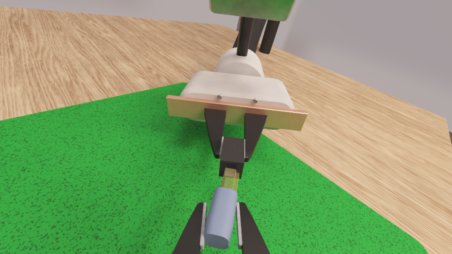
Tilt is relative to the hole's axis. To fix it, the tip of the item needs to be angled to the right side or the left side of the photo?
It needs to be angled to the left side.
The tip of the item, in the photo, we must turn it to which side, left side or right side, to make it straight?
left
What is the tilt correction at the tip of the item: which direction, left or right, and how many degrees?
Left, 6°
